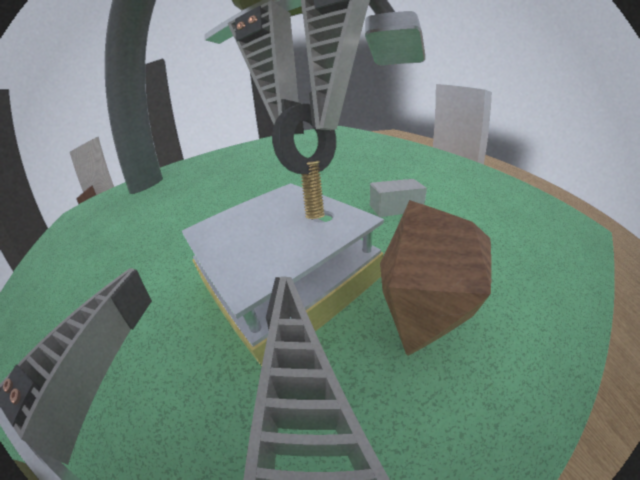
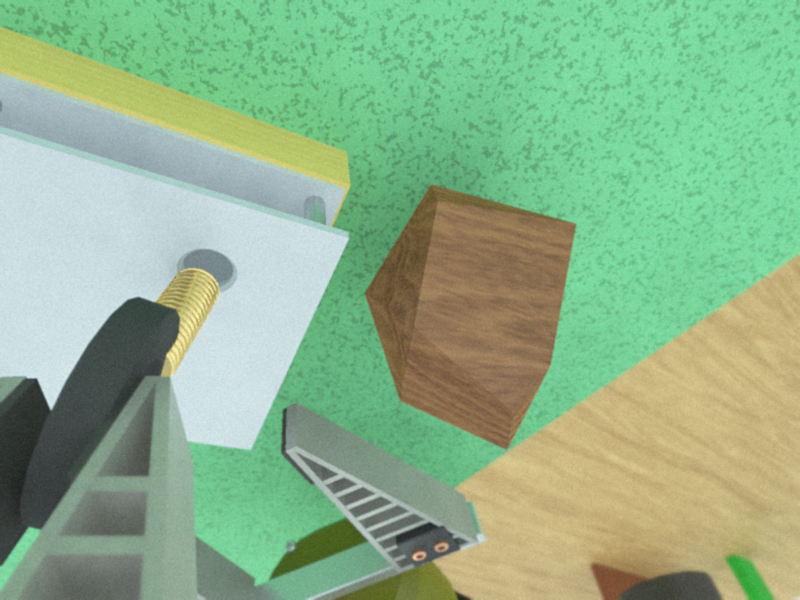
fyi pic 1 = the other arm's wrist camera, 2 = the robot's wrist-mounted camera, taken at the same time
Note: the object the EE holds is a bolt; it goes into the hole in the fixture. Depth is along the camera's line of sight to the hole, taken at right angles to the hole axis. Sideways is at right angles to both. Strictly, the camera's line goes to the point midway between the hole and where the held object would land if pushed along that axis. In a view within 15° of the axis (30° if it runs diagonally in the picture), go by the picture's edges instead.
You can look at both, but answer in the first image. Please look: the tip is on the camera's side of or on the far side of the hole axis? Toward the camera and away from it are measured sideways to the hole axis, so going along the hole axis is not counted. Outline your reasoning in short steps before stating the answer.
The first image: tip at (315, 216), hole at (322, 216)
The second image: tip at (197, 287), hole at (207, 271)
Let g be the gap along the axis, d the offset away from the first image's camera, and s the offset to the right in the first image
s ≈ -3.7 mm
In the first image it looks 0.2 mm out along the axis: 0.87 g + 0.49 d + 0.01 s = 0.2
In the second image it looks 3.7 mm out along the axis: 0.64 g - 0.51 d - 0.58 s = 3.7
Solving: g = 1.2 mm, d = -1.6 mm
=> camera's side

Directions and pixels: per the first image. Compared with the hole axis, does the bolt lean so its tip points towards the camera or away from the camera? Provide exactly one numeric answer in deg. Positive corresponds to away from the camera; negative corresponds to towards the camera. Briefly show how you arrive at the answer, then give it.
If it were straight, the bolt would be seen about 61° from end-on
It's seen about 74° from end-on
Its back end leans 74 - 61 = 13° away from the camera, so its tip points towards the camera
=> -13

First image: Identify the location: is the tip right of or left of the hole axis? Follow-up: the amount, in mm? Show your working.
Tip at (315, 216), hole at (322, 216)
Gap along the axis ≈ 1.2 mm
Pushed straight in, it lands at (315, 218)
Its miss has a component of 7.4 px left
Scale that way ≈ 1.99 px/mm
Offset = 7.4 / 1.99 = 3.7 mm
=> left, 3.7 mm

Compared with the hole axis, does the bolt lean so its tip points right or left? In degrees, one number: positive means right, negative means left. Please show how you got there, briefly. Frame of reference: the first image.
Tip at (315, 216)
50 mm back along its center line: (304, 114)
If it were straight, that would be at (305, 113)
The difference has a component of 1.9 px left
At about 2.28 px/mm, that's 1.9 / 2.28 = 0.8 mm
Its back end leans asin(0.8 / 50) = 1° that way, so its tip points right
=> 1
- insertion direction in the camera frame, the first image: [0.07, 0.82, 0.57]
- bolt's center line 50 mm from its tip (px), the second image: (69, 474)
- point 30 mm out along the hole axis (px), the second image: (180, 382)
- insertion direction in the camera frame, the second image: [-0.12, -0.65, 0.75]
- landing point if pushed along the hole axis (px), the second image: (198, 283)

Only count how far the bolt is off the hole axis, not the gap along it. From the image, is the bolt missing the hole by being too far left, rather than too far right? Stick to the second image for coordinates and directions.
Yes

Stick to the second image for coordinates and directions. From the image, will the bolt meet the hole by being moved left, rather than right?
No

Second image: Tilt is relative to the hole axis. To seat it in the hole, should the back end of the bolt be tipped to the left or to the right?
right
